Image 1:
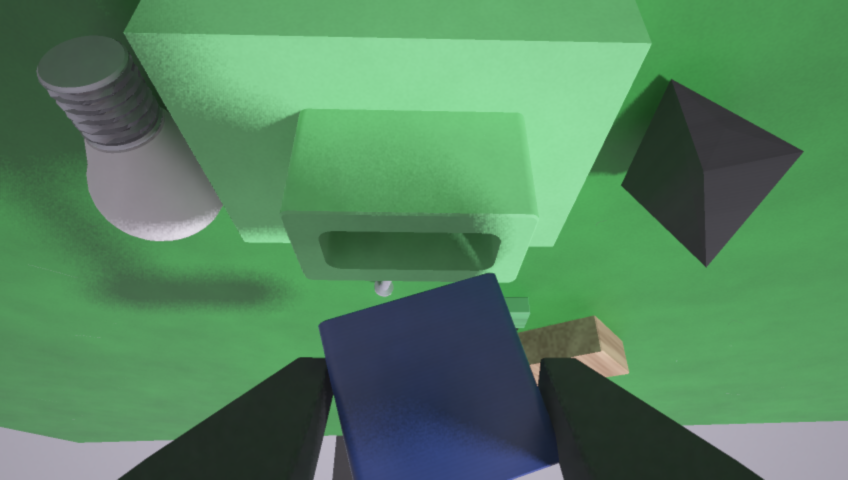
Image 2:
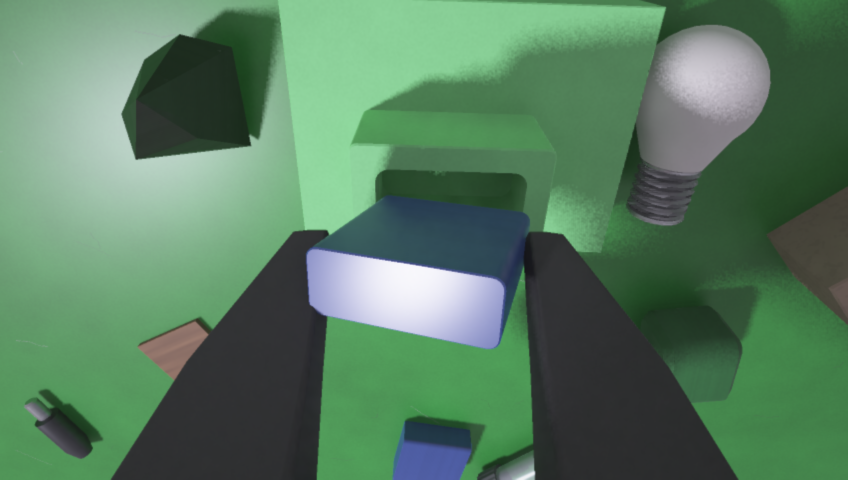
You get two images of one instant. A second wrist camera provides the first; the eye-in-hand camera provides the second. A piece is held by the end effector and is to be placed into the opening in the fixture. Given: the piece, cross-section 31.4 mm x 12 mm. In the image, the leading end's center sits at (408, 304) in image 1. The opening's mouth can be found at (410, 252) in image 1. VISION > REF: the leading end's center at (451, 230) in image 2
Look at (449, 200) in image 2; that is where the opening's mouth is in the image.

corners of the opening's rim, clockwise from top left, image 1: (315, 230), (503, 233), (492, 271), (327, 268)
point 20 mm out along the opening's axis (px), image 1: (407, 353)
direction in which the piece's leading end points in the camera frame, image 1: [-0.29, -0.89, 0.35]
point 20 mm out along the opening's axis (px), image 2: (453, 248)
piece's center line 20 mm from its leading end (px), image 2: (421, 268)
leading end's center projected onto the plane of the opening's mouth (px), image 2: (449, 205)
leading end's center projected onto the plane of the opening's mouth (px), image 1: (409, 249)
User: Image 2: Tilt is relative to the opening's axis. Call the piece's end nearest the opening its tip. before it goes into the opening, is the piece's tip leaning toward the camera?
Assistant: no
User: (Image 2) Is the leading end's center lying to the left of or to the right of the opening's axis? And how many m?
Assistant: left, 0.0001 m
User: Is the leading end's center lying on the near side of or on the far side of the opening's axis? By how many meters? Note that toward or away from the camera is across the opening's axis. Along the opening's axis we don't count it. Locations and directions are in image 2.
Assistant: far side, 0.0011 m
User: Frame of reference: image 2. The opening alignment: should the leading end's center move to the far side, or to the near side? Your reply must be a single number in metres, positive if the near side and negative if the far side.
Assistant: +0.0011
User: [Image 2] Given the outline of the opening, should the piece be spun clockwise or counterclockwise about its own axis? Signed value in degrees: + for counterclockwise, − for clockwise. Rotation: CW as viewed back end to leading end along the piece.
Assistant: -1
